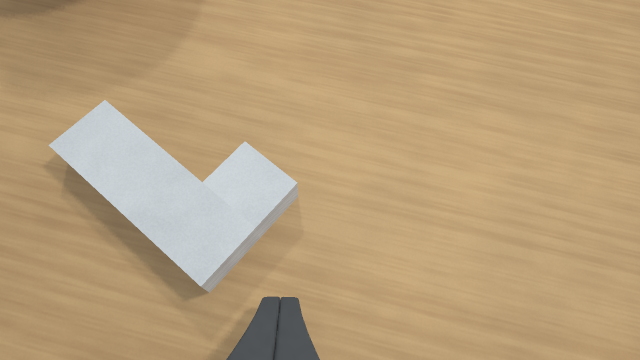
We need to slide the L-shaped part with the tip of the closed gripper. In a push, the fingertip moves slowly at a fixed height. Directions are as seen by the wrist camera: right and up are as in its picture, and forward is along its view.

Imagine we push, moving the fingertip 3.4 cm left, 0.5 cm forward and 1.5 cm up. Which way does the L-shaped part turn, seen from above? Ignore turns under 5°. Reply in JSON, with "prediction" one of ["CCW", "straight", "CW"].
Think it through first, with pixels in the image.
The push goes from [280, 300] to [193, 255].
In the image, it goes mostly left.
The center of mass is at [176, 191].
The push's line passes below the center of mass.
Pushing left, below the center of mass, turns it clockwise.
Answer: {"prediction": "CW"}

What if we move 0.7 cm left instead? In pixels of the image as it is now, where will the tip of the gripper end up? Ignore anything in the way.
[260, 300]

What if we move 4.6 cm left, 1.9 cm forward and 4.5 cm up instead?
[174, 178]

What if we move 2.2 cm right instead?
[339, 300]
